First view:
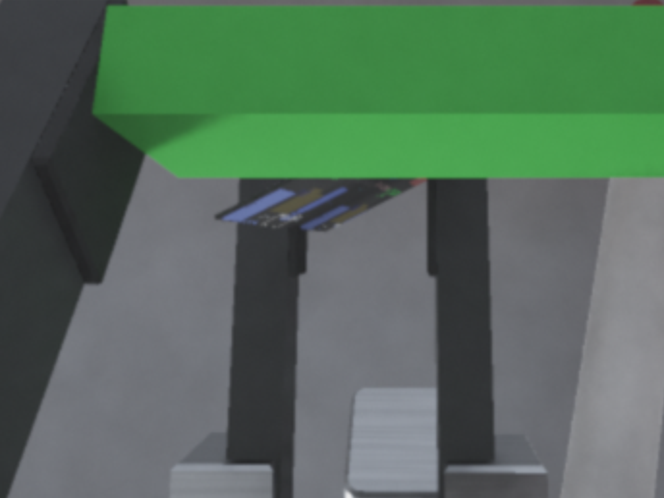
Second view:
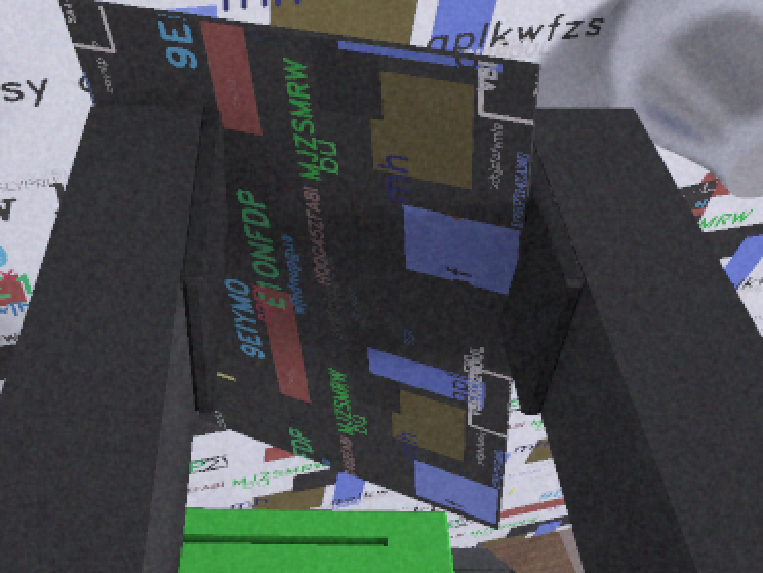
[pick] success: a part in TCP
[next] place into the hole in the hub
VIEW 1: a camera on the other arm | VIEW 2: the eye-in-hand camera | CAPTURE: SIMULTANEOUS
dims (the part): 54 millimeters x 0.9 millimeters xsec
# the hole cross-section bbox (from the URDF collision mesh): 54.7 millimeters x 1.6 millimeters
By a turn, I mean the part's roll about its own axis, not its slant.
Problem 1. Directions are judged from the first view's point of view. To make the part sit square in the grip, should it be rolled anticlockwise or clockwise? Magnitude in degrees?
25.5° clockwise
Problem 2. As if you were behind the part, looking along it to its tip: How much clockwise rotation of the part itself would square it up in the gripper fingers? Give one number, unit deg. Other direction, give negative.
-25.5
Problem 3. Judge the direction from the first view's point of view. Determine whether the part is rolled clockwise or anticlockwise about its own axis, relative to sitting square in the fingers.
Anticlockwise
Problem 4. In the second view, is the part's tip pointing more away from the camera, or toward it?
Away
